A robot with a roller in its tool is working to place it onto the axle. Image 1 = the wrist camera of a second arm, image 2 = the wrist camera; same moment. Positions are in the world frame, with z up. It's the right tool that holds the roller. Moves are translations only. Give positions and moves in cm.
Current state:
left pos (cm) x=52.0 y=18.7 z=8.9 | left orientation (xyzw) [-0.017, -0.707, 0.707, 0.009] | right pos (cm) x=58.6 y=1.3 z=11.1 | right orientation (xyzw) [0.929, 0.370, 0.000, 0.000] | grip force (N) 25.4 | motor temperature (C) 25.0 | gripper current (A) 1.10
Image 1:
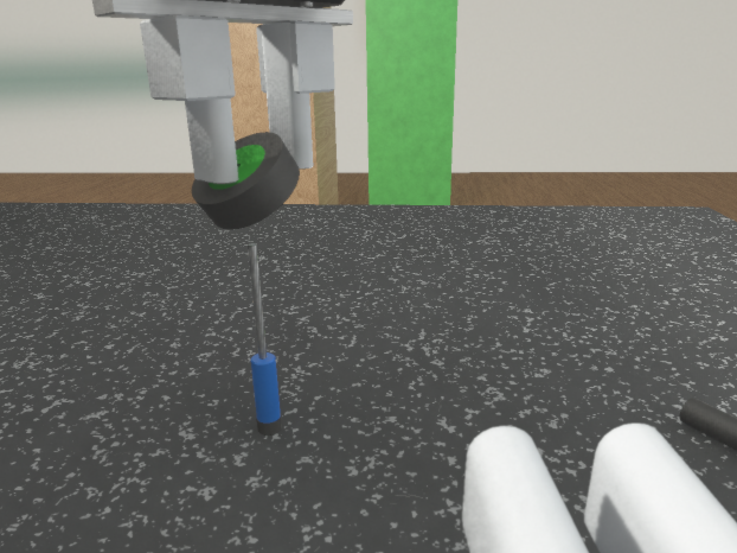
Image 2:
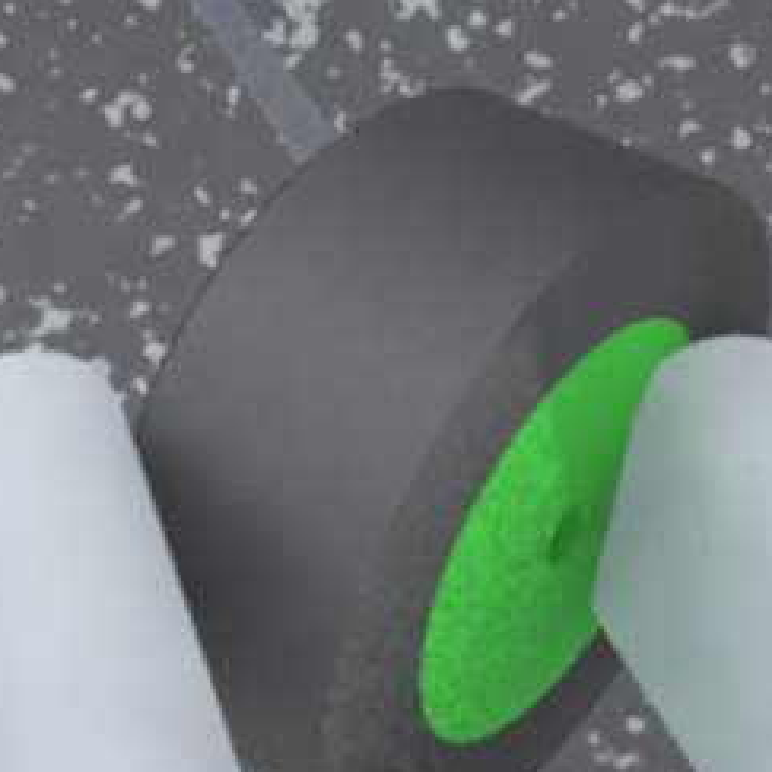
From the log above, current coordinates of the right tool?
x=58.6 y=1.3 z=11.1

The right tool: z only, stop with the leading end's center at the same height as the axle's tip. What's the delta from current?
x=0.0 y=0.0 z=-2.1
